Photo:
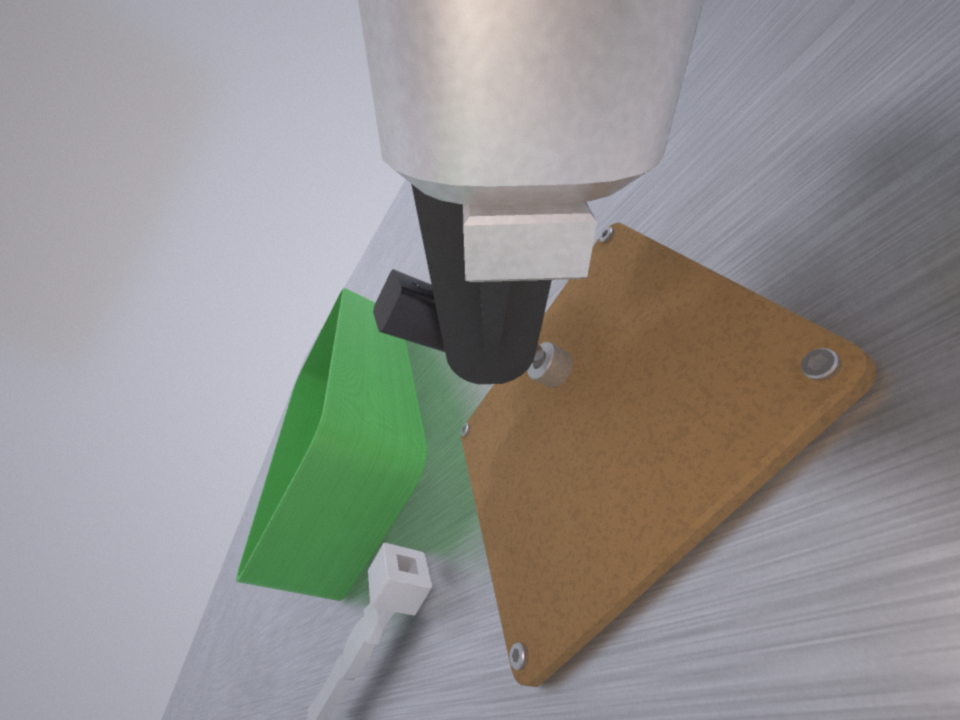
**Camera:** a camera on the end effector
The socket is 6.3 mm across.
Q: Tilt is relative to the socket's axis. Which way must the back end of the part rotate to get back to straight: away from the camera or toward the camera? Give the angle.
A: Away from the camera, 8.9°
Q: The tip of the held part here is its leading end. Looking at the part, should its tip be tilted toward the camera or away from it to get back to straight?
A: toward
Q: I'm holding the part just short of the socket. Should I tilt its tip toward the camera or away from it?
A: Toward the camera.
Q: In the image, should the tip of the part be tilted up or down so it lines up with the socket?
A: down
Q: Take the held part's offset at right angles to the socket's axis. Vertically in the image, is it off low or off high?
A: High
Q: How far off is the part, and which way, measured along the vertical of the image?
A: 1.5 mm toward the top
